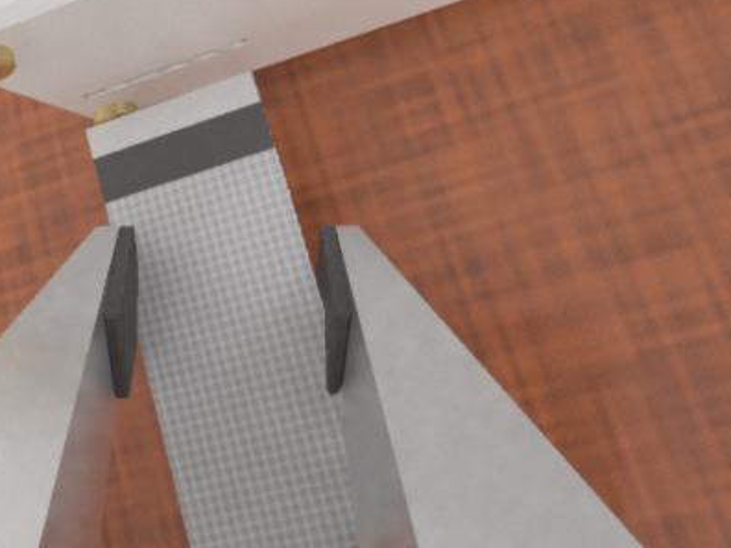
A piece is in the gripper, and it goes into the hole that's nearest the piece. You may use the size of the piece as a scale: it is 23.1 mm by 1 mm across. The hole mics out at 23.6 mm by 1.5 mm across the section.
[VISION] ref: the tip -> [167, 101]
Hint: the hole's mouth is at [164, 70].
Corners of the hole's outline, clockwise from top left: [83, 96], [245, 39], [248, 42], [88, 98]
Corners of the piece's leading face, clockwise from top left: [86, 129], [250, 70], [252, 72], [89, 130]
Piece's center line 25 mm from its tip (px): [221, 296]
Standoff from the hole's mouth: 5.0 mm
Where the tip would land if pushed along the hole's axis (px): [158, 65]
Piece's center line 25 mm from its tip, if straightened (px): [216, 298]
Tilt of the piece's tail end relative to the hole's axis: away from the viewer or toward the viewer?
Away
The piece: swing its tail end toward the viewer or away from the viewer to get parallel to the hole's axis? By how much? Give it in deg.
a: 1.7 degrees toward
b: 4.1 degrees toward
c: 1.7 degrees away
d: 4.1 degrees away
a
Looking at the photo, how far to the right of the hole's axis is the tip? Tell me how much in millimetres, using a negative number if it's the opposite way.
-0.6
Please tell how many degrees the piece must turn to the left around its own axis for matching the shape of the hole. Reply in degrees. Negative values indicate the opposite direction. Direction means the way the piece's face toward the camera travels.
-0.7
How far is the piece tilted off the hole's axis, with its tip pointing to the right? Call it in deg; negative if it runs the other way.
-1.3
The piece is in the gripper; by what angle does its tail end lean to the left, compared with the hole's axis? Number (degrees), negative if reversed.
-1.3
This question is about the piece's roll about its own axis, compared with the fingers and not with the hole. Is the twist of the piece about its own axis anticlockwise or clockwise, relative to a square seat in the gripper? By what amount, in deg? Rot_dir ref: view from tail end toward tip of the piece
Anticlockwise, 16.2 degrees
